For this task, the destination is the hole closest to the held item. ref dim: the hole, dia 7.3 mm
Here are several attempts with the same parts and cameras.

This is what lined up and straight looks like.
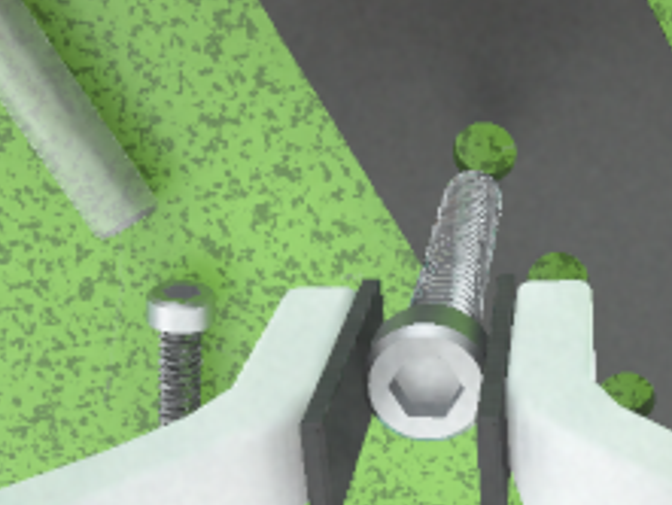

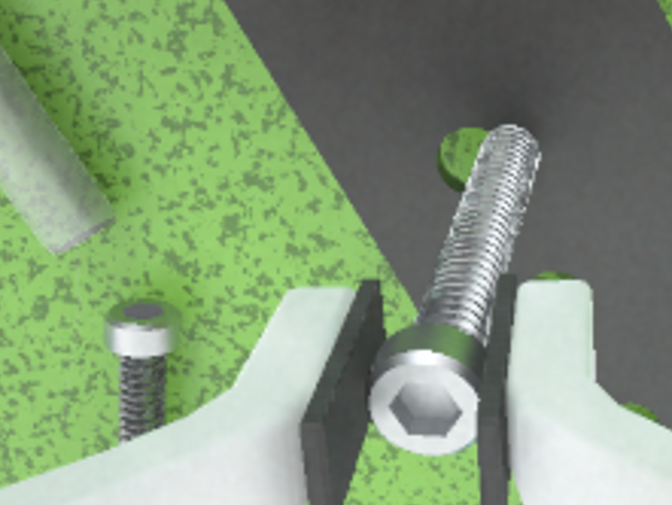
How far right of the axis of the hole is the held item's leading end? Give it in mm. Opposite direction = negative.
3.7
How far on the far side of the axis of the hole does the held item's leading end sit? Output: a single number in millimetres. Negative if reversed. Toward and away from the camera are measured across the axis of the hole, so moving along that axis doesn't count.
-2.8
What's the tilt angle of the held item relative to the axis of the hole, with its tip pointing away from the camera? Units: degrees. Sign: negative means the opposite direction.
-10
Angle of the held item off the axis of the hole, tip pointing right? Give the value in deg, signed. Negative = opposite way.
3
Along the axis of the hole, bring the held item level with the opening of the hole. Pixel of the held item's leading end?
[512, 144]
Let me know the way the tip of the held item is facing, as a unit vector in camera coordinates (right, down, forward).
[0.07, -0.49, 0.87]

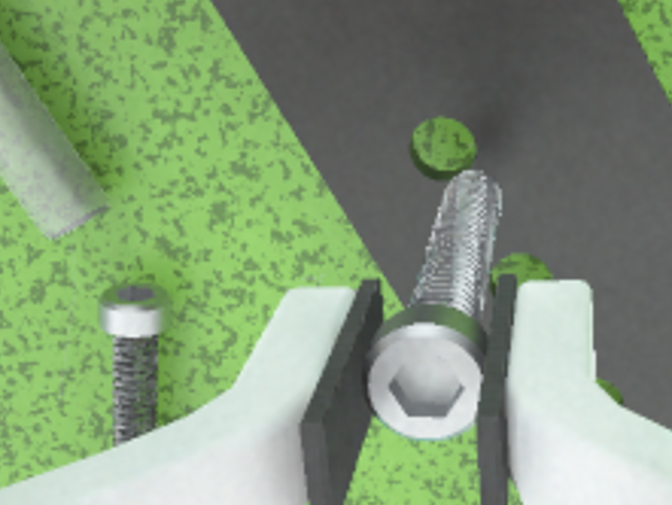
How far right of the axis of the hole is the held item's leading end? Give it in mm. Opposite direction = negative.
4.6
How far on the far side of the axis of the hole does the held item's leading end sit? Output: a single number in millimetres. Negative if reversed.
0.7
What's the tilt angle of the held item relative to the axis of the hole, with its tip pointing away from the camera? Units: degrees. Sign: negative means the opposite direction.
0
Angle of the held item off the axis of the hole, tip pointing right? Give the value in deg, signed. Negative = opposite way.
0
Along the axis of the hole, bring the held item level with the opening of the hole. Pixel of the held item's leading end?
[480, 168]
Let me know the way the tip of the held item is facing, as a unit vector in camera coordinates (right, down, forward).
[-0.03, -0.34, 0.94]

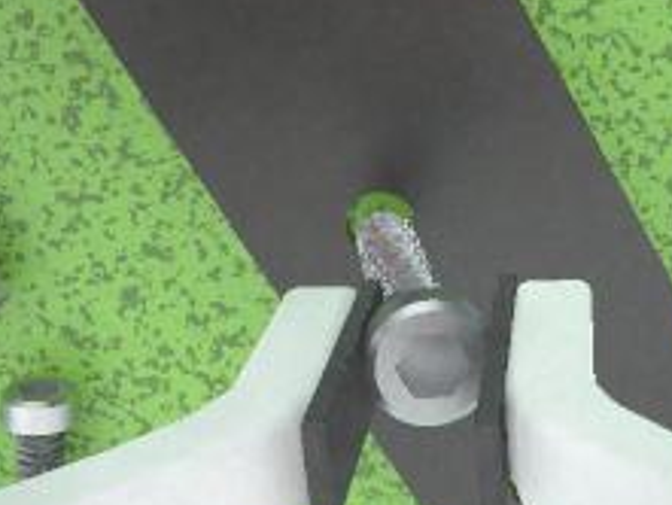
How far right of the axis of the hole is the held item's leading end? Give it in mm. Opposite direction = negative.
0.6
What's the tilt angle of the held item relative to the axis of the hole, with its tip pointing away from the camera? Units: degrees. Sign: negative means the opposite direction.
6
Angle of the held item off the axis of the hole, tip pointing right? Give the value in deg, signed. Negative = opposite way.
-6
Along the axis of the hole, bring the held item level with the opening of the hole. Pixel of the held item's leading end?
[386, 226]
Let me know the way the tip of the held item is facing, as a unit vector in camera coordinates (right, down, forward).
[-0.25, -0.21, 0.94]

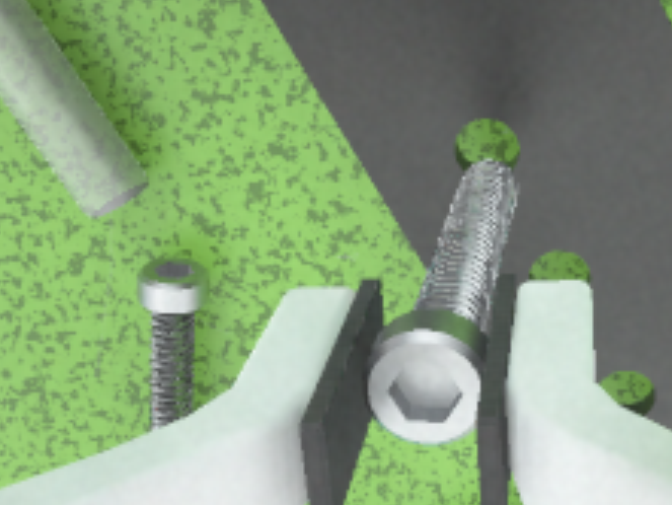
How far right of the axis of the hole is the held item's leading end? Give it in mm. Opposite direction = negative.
1.0
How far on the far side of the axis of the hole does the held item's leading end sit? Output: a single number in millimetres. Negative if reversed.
-0.8
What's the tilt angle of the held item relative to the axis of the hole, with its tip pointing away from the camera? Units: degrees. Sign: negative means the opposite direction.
1
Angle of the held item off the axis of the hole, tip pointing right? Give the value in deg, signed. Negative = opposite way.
3
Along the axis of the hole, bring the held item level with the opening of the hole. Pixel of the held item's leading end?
[497, 145]
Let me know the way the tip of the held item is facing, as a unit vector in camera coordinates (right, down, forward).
[0.01, -0.38, 0.93]

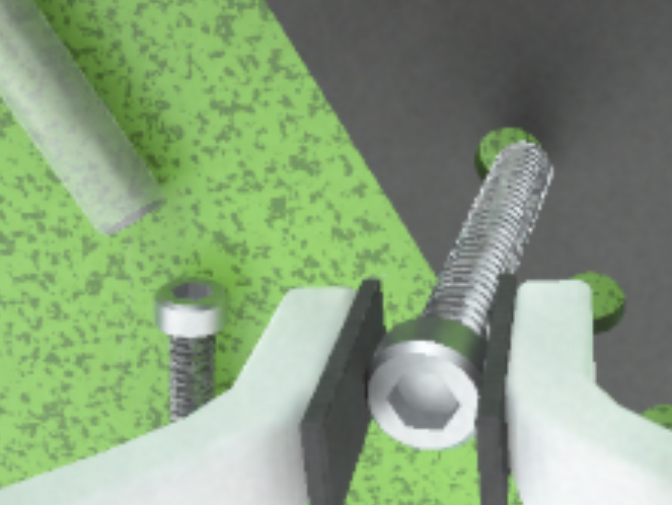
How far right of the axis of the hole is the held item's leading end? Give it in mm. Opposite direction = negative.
1.5
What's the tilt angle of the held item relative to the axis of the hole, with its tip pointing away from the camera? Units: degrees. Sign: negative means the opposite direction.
-4
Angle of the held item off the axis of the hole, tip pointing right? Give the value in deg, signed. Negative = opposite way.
3
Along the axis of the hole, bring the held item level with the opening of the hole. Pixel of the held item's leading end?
[524, 165]
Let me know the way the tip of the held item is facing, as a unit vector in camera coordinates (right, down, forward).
[0.10, -0.44, 0.89]
